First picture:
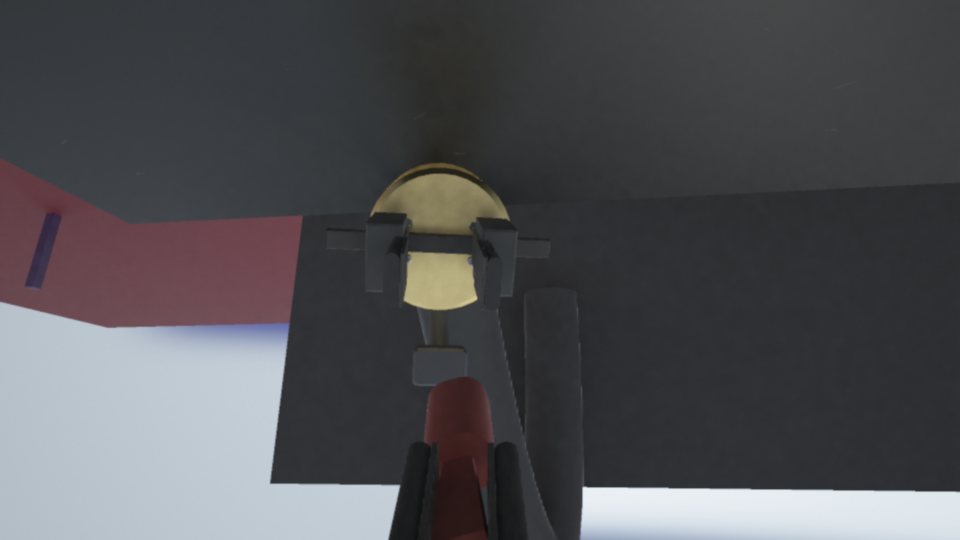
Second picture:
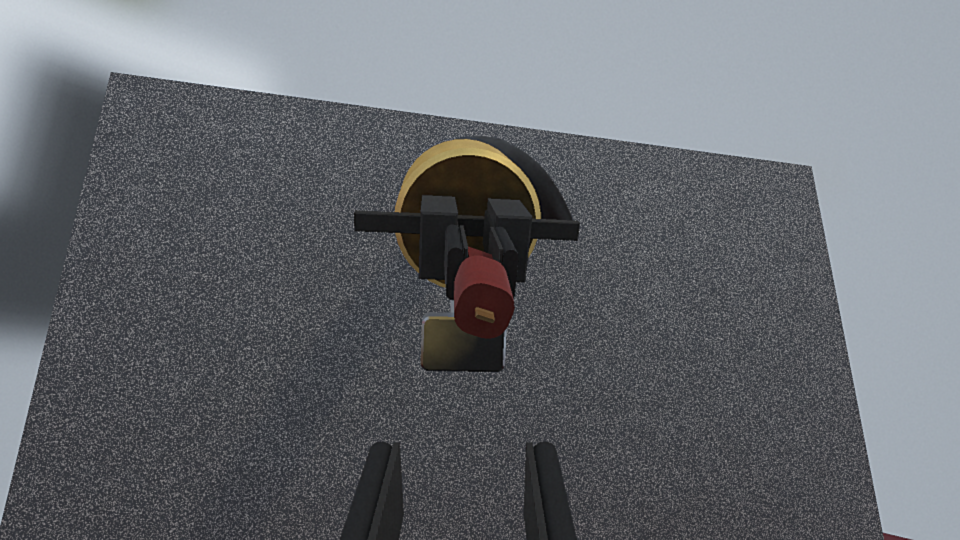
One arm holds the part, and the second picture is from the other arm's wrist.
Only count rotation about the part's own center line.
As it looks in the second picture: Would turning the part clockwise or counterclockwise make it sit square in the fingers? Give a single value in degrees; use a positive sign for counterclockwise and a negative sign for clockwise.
16
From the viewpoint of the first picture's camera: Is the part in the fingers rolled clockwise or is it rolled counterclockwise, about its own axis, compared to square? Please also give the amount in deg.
16° counterclockwise
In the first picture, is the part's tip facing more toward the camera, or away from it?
Away
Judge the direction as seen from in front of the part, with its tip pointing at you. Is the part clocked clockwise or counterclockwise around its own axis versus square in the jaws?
Clockwise
